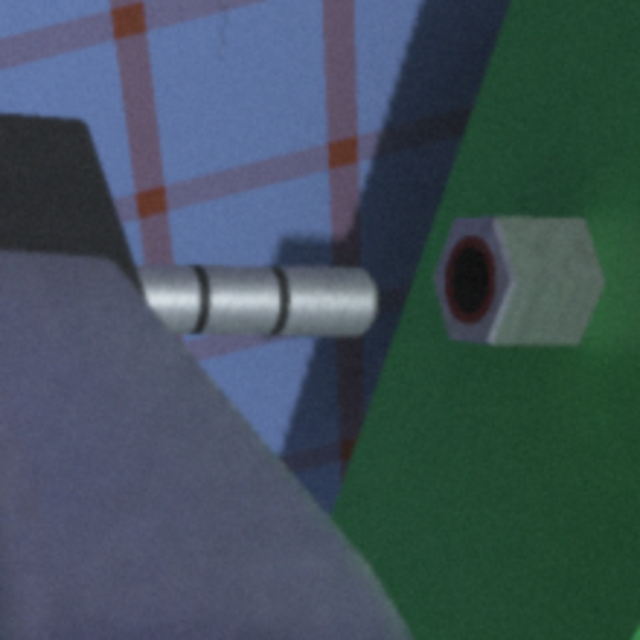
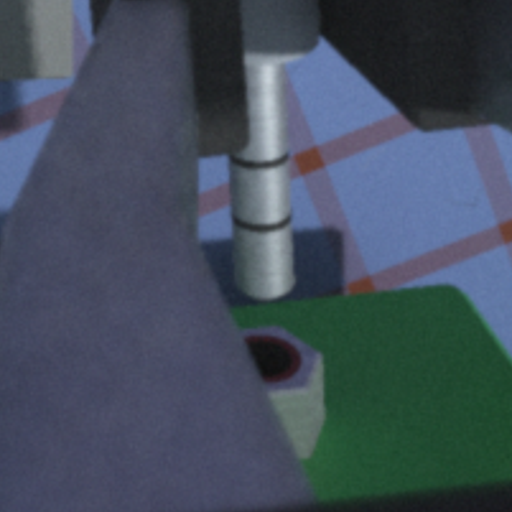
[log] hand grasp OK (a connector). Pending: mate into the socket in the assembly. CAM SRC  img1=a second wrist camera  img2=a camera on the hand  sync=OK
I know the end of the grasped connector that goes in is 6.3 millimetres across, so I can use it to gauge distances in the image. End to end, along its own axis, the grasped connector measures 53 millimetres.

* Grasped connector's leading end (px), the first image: (366, 301)
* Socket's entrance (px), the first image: (469, 280)
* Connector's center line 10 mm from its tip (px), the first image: (264, 300)
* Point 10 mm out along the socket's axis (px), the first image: (372, 278)
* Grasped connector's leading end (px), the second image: (264, 287)
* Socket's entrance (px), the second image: (263, 358)
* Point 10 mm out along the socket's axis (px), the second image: (259, 284)
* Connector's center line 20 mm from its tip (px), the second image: (256, 125)
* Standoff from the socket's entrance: 12 mm
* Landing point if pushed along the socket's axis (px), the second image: (268, 379)
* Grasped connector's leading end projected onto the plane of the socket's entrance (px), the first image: (486, 302)
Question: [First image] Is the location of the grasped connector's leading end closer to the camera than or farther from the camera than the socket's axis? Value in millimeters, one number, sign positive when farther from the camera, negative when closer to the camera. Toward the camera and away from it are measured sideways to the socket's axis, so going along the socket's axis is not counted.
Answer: -3
